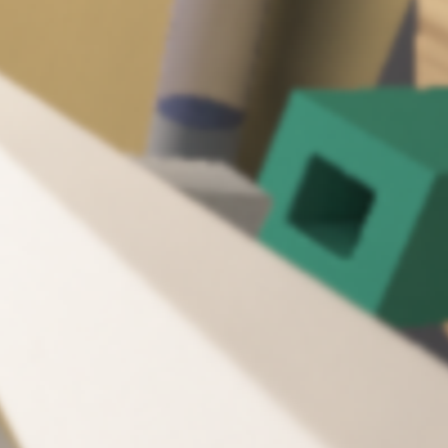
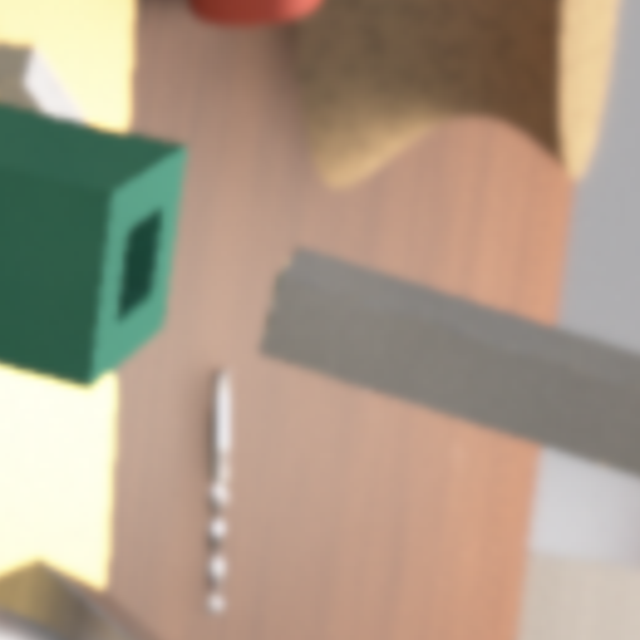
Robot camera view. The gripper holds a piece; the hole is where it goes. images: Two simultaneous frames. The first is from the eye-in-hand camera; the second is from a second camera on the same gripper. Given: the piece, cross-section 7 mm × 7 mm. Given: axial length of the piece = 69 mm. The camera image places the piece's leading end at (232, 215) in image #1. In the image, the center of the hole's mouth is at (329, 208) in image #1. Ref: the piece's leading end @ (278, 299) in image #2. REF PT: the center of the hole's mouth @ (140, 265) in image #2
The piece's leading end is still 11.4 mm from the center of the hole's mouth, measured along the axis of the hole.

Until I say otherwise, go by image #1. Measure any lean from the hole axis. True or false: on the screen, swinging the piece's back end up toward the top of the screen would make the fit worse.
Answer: True

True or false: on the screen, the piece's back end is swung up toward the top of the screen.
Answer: True

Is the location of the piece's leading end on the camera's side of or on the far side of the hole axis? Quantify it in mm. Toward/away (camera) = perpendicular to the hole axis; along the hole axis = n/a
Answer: Camera's side, 0.1 mm

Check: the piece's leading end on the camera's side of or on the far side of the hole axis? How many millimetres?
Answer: Camera's side, 0.1 mm
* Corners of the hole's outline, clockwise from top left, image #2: (127, 232), (163, 207), (151, 295), (116, 324)
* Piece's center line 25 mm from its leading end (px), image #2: (596, 401)
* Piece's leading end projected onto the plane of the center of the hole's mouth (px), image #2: (139, 265)
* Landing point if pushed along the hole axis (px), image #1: (330, 209)

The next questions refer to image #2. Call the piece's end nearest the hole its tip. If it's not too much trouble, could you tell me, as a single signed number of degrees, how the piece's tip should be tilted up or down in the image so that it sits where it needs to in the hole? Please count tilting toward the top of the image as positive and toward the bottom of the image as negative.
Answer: -4°

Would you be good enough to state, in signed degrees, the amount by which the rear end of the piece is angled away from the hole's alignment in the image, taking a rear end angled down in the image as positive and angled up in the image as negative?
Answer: +4°

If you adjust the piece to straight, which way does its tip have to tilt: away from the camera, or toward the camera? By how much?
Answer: Away from the camera, 5 degrees

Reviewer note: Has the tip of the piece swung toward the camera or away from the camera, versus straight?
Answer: The tip has swung 5° toward the camera.
